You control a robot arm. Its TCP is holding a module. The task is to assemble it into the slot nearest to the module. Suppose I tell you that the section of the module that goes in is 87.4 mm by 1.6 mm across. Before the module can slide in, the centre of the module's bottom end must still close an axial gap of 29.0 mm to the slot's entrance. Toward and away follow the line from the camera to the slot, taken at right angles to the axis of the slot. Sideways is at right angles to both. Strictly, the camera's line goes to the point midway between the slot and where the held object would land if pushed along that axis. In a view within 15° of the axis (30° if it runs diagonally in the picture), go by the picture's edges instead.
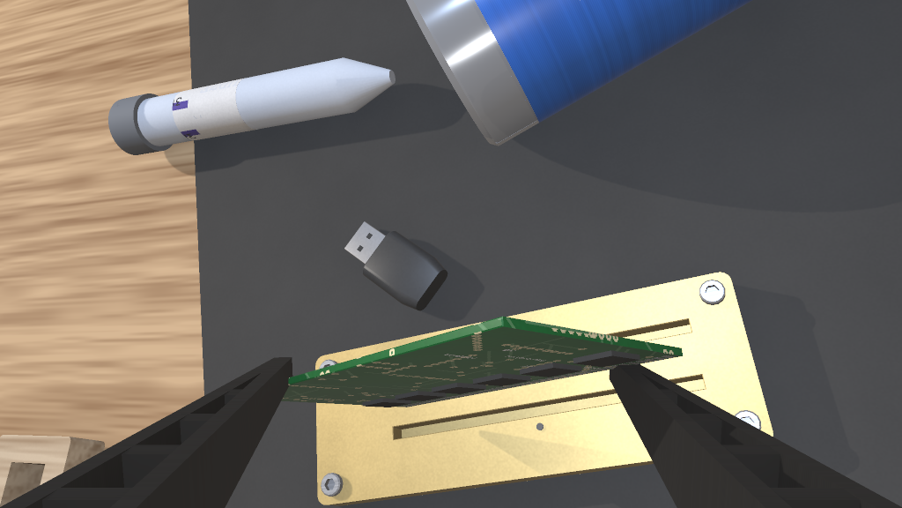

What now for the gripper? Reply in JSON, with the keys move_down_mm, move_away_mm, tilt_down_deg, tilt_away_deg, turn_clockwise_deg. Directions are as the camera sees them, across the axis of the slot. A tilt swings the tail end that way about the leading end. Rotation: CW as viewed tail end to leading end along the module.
{"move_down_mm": 3.4, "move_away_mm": 1.9, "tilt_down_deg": -18, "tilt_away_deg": -20, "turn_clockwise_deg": -5}
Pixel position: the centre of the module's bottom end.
[520, 383]
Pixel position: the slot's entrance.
[537, 409]
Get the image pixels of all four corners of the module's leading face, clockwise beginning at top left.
[412, 400], [672, 350], [673, 357], [412, 406]
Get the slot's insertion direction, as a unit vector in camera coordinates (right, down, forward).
[0.37, 0.34, 0.87]
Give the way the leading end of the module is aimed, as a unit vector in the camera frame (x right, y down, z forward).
[0.74, 0.18, 0.65]
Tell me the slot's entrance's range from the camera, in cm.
20.0 cm
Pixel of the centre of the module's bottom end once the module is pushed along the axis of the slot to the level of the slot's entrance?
[549, 402]
